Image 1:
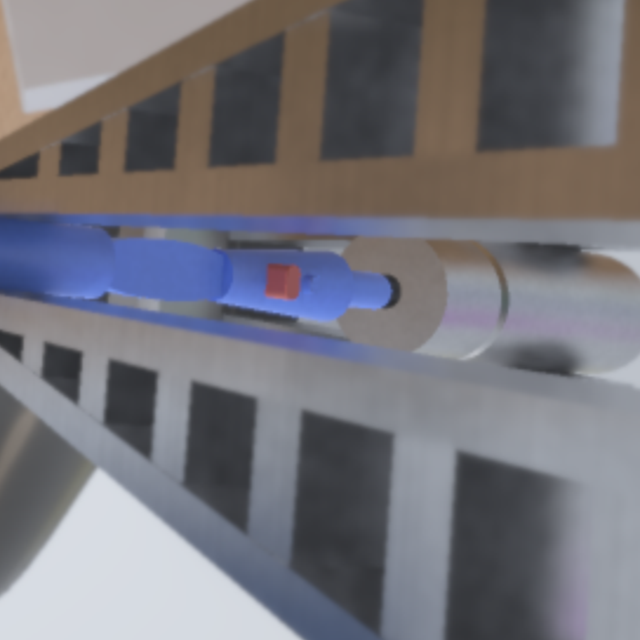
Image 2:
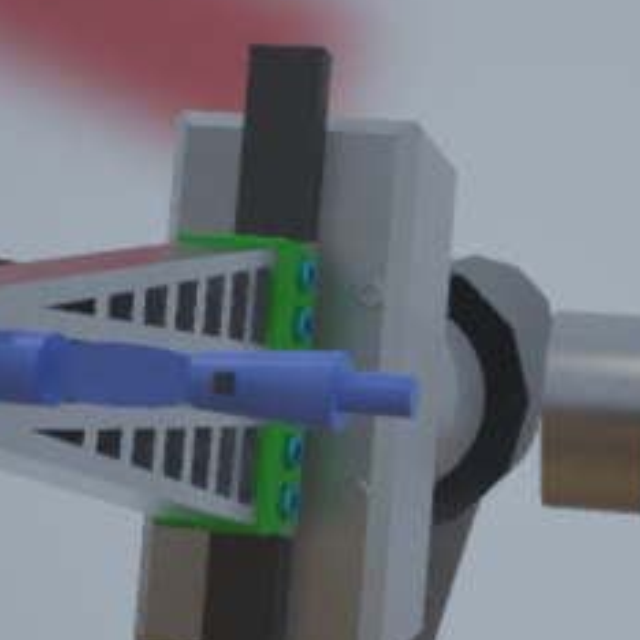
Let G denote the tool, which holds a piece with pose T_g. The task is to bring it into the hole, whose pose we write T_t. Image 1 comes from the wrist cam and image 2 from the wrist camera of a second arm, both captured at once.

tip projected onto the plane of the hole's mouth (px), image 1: (472, 301)
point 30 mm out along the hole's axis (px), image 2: (183, 382)
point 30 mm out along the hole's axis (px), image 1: (169, 268)

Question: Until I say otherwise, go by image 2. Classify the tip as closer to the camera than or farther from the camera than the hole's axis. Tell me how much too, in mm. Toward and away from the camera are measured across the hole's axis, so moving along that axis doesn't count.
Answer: 10 mm farther

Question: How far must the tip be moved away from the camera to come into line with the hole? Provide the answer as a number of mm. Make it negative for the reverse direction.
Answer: -10
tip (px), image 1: (375, 290)
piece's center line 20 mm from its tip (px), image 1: (214, 274)
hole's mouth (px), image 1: (385, 291)
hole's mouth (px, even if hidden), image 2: (551, 408)
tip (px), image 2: (415, 397)
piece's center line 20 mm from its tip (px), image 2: (199, 380)

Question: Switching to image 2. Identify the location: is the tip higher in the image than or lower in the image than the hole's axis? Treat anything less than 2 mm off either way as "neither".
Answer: neither
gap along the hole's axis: 13 mm

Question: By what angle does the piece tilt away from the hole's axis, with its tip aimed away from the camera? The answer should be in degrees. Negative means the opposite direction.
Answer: 0.0
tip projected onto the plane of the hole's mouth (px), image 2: (562, 407)

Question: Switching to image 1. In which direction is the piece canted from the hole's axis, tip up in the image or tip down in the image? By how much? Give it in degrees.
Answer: 0.3° up
